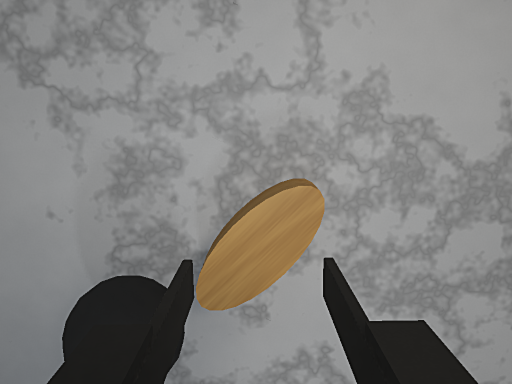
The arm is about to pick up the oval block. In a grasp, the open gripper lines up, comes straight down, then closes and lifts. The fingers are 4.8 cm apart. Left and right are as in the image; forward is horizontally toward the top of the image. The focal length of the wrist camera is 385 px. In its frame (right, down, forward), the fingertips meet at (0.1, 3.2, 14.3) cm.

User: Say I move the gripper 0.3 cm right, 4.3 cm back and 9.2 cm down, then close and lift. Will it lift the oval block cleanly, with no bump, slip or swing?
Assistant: No.

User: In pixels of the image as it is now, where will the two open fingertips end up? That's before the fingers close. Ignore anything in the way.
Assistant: (223, 285) and (300, 284)

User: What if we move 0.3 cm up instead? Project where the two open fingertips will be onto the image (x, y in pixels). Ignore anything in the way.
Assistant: (192, 281) and (324, 279)

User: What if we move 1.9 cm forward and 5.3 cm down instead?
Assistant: (209, 201) and (305, 200)
